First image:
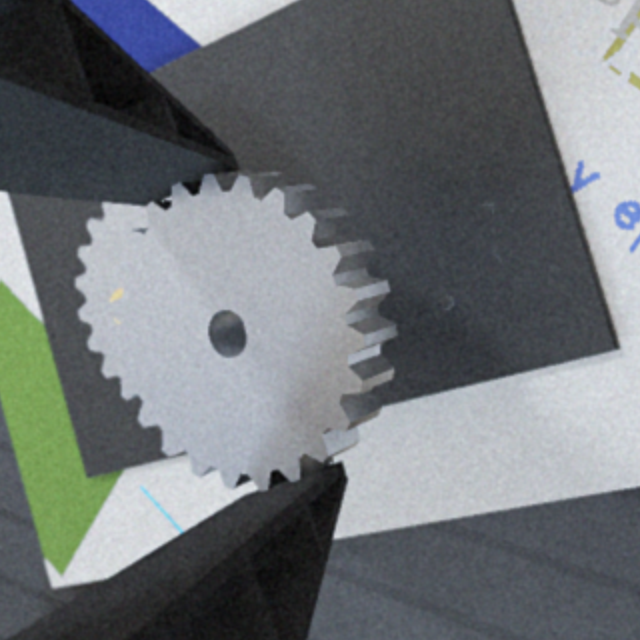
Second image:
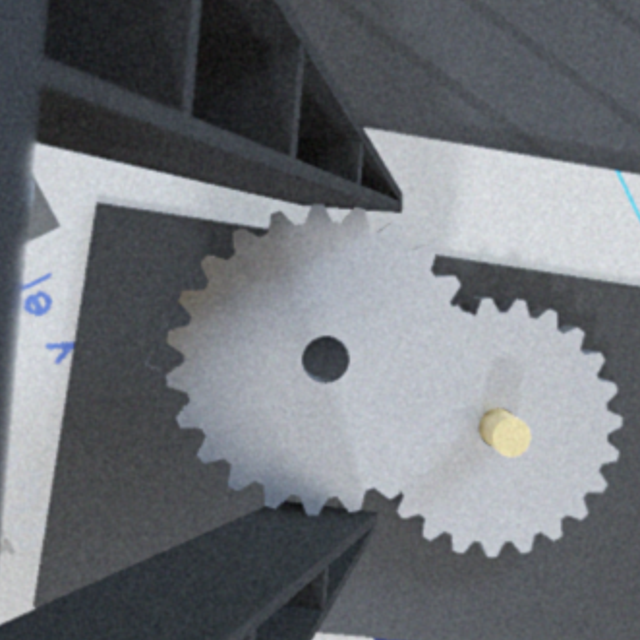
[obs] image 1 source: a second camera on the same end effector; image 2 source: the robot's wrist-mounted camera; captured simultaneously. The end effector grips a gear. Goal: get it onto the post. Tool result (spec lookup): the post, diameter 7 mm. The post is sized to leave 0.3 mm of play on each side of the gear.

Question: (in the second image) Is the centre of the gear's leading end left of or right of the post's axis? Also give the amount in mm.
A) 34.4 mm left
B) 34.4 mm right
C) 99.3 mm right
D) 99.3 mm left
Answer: A

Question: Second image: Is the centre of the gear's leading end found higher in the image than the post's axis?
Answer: Yes

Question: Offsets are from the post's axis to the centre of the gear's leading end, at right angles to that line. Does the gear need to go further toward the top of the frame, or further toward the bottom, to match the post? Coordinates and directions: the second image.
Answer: Further toward the bottom
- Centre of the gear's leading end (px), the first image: [263, 324]
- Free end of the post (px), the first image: [123, 307]
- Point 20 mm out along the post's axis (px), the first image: [41, 324]
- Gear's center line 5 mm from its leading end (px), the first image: [244, 329]
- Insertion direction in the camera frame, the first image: [0.51, -0.10, 0.85]
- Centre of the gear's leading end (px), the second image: [323, 354]
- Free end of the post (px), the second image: [511, 437]
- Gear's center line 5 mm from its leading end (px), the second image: [324, 357]
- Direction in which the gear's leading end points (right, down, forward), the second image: [-0.18, 0.00, 0.98]
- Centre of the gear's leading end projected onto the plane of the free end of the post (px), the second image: [321, 351]
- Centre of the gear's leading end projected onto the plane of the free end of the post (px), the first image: [291, 316]
